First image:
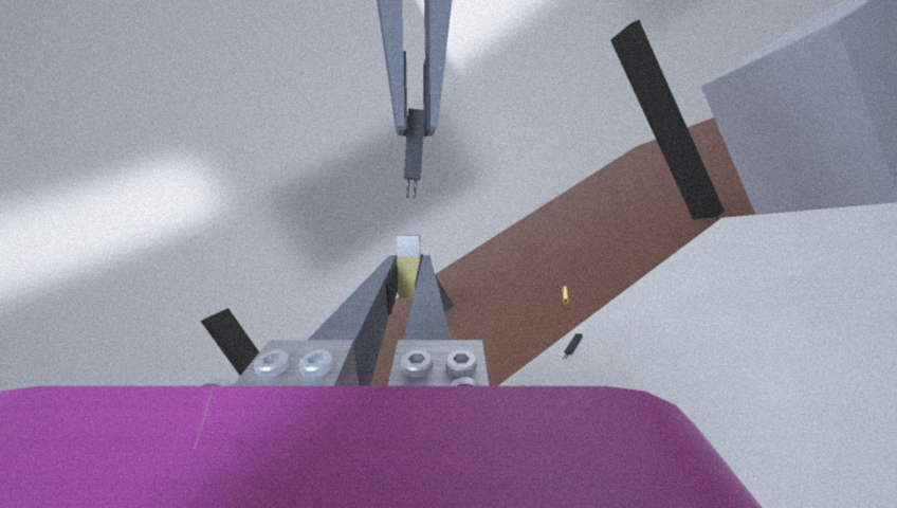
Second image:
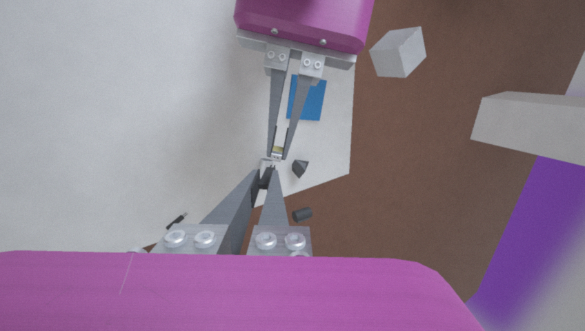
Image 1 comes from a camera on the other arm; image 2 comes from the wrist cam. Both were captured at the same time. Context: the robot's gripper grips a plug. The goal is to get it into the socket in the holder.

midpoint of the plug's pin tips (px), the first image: (410, 198)
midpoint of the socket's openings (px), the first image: (408, 234)
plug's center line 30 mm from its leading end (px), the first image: (416, 115)
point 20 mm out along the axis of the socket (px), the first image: (408, 179)
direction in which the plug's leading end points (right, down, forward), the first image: [-0.07, 1.00, 0.06]
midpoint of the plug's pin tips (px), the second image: (273, 165)
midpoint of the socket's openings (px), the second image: (275, 157)
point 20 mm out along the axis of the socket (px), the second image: (273, 167)
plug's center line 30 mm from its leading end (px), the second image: (264, 185)
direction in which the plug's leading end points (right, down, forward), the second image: [0.09, -0.38, 0.92]
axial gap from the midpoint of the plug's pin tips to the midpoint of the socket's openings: 13.3 mm
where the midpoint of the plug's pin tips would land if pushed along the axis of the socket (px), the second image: (274, 159)
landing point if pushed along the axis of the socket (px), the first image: (411, 234)
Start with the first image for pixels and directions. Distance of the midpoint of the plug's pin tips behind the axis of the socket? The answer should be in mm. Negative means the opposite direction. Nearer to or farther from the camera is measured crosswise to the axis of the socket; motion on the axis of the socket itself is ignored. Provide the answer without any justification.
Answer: 1.3
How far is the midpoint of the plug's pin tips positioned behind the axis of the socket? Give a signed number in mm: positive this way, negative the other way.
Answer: 1.3
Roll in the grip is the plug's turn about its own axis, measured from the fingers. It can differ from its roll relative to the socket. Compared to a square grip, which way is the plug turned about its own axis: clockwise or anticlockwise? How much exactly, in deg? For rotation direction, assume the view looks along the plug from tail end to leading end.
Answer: Can't tell exactly from this view: somewhere between 45.0° clockwise and 6.0° anticlockwise. A closer look or another angle would help.
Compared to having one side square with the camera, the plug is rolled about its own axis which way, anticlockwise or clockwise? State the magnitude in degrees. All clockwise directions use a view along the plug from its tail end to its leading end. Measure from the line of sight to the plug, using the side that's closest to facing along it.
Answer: Hard to tell from this view: probably between 5.0° clockwise and 46.0° anticlockwise. I'd look again from closer, or from another side.
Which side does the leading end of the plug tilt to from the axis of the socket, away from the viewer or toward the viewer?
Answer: toward
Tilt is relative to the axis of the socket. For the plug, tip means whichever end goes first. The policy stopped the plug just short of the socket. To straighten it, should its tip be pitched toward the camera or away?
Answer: Its tip should be pitched away from the camera.
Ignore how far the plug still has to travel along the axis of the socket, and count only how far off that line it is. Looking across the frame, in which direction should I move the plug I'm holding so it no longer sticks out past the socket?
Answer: To the left.
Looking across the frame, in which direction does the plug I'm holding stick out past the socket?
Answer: To the right.
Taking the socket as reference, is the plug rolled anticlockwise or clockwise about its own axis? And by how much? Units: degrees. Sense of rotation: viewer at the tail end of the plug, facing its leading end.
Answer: Hard to tell from this view: somewhere between 12.0° clockwise and 39.0° anticlockwise. I'd look again from closer, or from another side.
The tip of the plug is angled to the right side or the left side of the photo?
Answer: It is angled to the left side.
